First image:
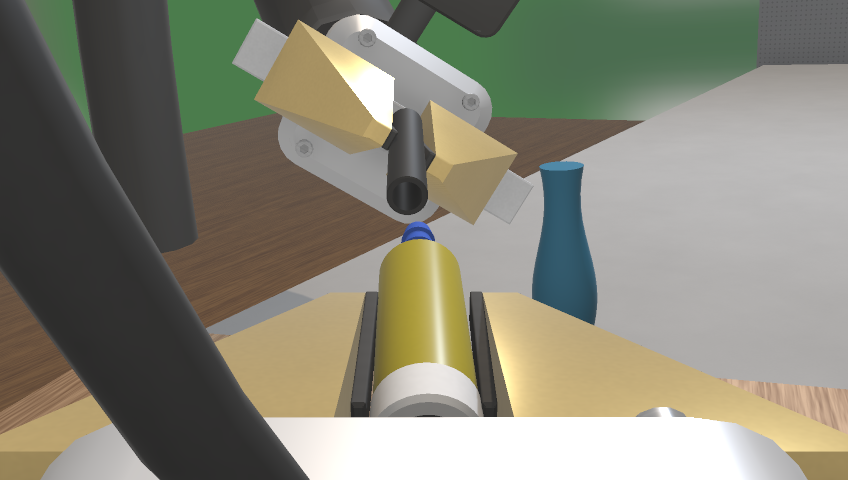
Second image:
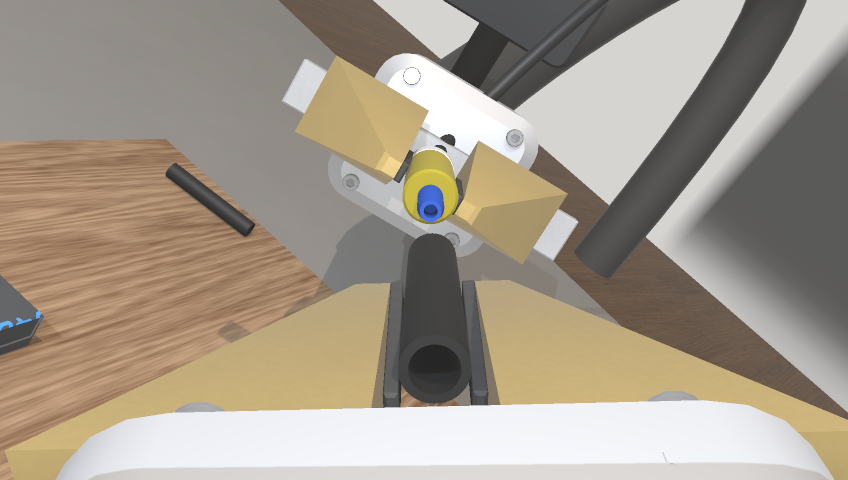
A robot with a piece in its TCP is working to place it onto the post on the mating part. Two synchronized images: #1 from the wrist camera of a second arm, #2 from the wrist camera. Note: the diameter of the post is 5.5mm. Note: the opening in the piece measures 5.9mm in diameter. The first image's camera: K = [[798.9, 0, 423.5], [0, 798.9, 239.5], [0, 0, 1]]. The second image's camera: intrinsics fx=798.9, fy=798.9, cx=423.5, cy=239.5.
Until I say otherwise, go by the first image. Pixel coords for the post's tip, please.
[417, 233]

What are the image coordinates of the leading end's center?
[407, 196]

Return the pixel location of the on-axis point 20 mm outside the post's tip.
[415, 189]

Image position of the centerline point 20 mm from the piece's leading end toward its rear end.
[406, 162]

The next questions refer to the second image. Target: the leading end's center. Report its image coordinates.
[432, 256]

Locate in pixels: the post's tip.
[430, 211]

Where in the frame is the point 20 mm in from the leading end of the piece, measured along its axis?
[432, 291]

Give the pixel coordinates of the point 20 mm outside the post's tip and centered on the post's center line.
[431, 234]

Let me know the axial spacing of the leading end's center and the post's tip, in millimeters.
23.0

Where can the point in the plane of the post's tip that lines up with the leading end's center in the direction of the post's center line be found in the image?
[431, 226]

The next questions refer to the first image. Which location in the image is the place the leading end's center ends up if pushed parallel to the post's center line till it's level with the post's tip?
[408, 247]

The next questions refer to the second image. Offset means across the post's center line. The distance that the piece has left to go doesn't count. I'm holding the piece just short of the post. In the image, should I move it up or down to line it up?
up

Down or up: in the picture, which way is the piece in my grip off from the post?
down

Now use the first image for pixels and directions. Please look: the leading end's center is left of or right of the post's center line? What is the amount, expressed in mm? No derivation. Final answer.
1.7 mm left
